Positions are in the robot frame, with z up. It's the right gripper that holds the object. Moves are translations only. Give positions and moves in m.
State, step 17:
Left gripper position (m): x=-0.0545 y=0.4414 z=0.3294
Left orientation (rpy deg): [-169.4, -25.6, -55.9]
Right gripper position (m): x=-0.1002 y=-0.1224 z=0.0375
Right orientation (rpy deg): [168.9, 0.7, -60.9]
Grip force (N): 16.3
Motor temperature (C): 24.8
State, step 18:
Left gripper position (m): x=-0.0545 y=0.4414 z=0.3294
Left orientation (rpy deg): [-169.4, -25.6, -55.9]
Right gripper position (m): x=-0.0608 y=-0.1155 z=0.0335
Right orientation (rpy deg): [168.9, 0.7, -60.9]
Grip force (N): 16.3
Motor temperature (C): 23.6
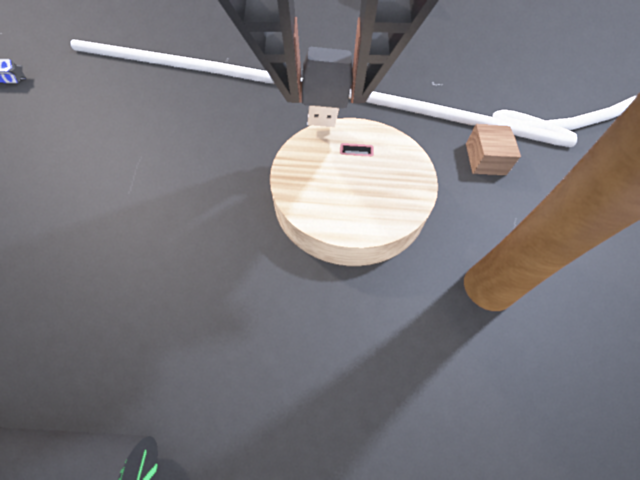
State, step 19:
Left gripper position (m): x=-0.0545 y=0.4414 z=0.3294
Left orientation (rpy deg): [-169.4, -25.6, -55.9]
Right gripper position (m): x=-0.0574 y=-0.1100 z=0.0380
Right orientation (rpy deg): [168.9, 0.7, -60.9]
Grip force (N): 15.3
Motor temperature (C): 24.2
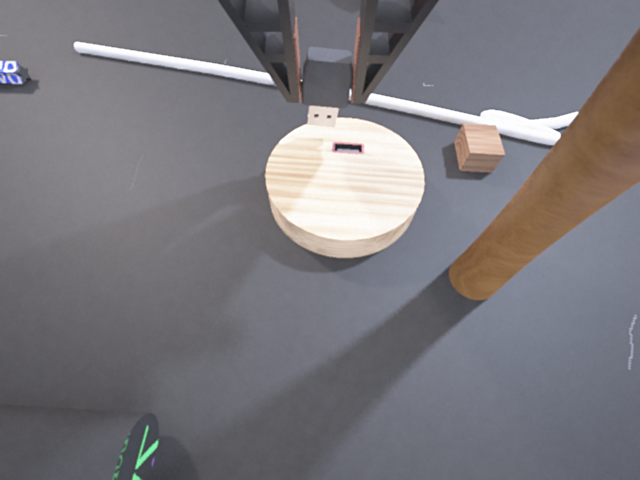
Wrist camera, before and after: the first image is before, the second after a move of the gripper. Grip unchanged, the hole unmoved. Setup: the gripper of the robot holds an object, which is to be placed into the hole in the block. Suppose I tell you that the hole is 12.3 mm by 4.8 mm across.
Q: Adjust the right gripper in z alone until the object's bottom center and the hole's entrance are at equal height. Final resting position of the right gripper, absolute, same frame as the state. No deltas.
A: x=-0.0574 y=-0.1100 z=0.0303

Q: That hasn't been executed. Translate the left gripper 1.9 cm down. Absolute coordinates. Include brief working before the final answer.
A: Now at x=-0.0545 y=0.4414 z=0.3294
Move by x=0.0000 y=0.0000 z=-0.0190
x: -0.0545 + 0.0000 = -0.0545
y: 0.4414 + 0.0000 = 0.4414
z: 0.3294 - 0.0190 = 0.3104
So: x=-0.0545 y=0.4414 z=0.3104

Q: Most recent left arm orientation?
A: [-169.4, -25.6, -55.9]
